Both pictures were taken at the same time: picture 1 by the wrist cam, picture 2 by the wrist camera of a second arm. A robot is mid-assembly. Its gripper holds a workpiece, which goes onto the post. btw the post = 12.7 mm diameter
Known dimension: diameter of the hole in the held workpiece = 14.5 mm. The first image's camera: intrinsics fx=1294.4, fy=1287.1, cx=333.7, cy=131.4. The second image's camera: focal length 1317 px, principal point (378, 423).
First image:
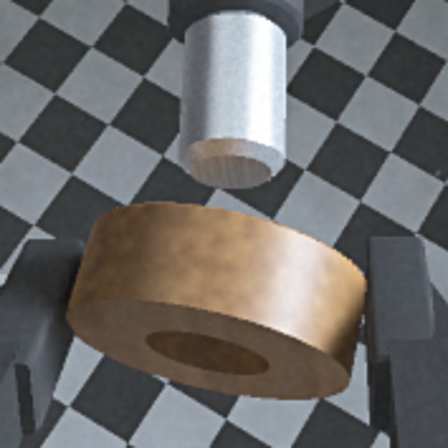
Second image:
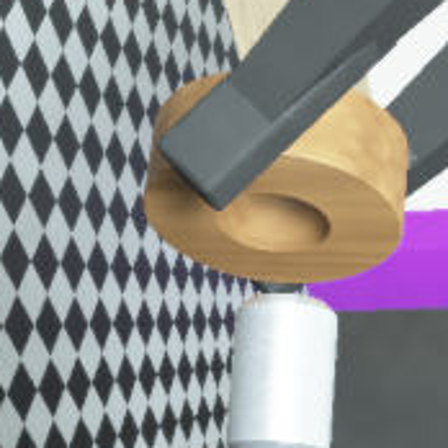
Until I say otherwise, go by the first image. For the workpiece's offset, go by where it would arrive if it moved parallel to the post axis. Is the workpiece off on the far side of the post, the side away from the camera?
Yes
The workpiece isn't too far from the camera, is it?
Yes, it is.
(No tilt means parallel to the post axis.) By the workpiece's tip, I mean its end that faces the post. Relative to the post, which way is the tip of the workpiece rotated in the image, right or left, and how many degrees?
Right, 11 degrees
